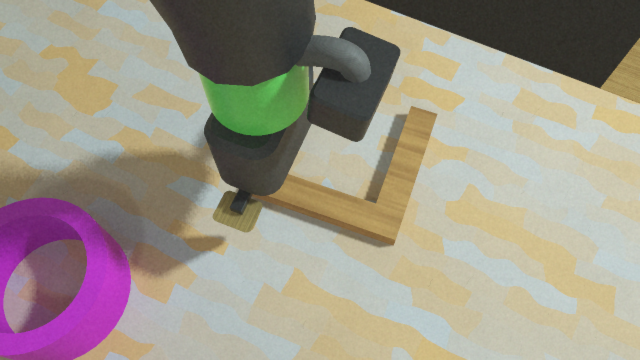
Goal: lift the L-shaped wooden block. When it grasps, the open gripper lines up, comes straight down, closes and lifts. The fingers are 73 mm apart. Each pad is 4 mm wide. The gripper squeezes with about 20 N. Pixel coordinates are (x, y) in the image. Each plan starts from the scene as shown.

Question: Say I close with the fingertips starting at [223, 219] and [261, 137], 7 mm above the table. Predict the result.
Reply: The fingers miss it, and close on air.

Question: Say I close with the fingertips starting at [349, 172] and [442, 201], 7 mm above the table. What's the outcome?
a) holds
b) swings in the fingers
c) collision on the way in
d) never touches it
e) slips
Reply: a

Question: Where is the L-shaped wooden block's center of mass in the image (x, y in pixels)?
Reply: [361, 184]

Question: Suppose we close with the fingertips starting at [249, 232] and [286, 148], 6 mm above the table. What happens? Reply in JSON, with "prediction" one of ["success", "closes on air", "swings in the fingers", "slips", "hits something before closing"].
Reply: {"prediction": "success"}

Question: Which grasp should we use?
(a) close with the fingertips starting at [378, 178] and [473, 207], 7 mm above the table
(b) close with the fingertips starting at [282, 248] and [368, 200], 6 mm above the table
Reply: (a)

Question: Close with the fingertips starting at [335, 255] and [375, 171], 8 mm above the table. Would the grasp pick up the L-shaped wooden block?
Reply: Yes

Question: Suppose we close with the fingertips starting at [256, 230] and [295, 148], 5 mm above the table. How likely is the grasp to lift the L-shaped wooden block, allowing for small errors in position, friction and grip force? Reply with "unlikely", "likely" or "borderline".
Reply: likely

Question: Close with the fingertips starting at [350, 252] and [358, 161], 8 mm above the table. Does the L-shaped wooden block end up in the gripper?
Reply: Yes
